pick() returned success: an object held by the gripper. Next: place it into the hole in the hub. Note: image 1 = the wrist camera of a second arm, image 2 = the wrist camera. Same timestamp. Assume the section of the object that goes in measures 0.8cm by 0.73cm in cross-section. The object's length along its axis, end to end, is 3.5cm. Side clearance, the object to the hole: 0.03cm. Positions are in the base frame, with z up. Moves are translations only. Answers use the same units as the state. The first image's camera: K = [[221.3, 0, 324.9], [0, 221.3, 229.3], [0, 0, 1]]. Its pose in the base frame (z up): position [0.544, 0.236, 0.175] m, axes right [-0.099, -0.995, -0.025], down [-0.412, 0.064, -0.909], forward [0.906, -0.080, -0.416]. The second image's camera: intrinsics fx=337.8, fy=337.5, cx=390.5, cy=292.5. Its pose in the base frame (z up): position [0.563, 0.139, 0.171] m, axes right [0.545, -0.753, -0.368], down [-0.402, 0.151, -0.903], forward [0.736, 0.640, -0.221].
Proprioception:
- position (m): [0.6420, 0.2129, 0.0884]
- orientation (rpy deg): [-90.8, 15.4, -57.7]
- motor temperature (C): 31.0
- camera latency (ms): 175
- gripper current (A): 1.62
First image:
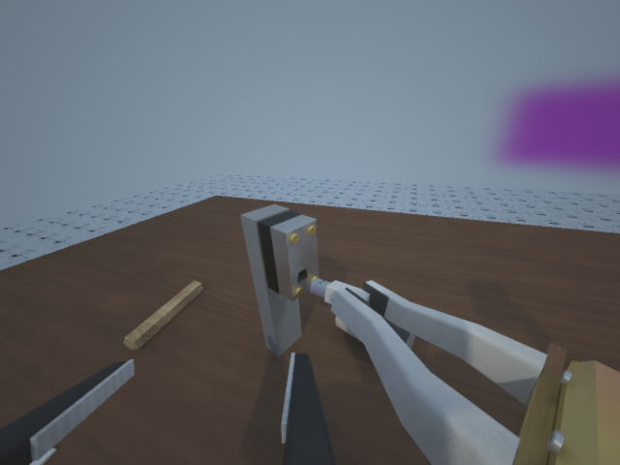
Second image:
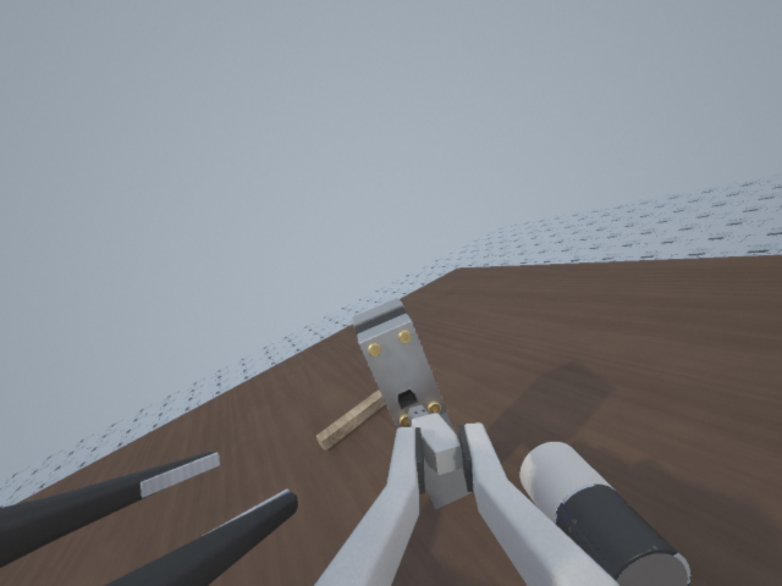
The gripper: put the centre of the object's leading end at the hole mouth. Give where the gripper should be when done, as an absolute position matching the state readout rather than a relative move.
[0.6470, 0.2198, 0.0922]
